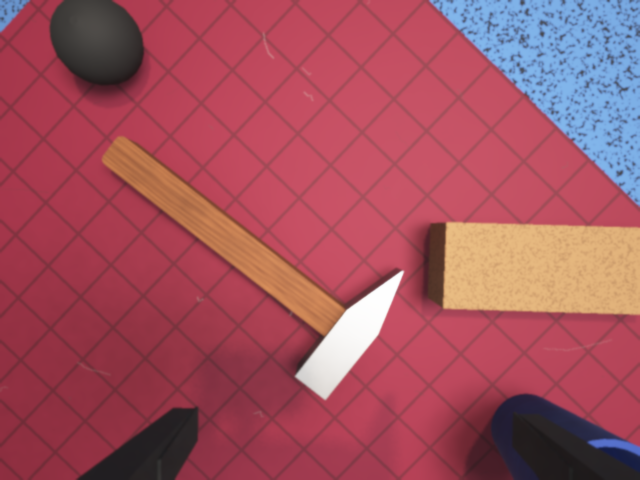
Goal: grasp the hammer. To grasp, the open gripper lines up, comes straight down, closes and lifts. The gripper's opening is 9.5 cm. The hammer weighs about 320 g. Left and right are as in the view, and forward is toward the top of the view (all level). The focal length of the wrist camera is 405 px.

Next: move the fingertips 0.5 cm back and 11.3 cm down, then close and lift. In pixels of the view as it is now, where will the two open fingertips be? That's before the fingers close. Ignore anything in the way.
[258, 337] and [421, 340]

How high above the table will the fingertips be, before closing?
2.7 cm

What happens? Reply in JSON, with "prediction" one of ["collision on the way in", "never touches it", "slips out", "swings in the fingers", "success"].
{"prediction": "never touches it"}

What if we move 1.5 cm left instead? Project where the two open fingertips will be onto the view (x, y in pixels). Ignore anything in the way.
[149, 423] and [462, 428]

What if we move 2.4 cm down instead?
[219, 391] and [481, 396]
